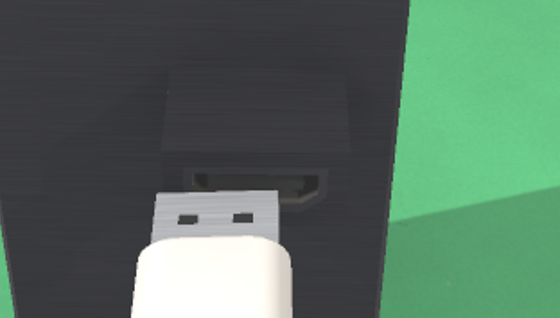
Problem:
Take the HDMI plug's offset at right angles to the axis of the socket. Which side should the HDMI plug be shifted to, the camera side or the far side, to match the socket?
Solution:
The camera side, 2.4 mm.

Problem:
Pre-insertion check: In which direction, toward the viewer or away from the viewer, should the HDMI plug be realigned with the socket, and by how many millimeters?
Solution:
Toward the viewer, 2.4 mm

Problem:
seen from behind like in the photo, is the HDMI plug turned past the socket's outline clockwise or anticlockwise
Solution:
anticlockwise

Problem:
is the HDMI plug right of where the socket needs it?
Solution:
no

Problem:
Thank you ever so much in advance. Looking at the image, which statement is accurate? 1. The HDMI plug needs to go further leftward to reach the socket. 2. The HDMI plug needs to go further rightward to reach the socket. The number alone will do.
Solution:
2
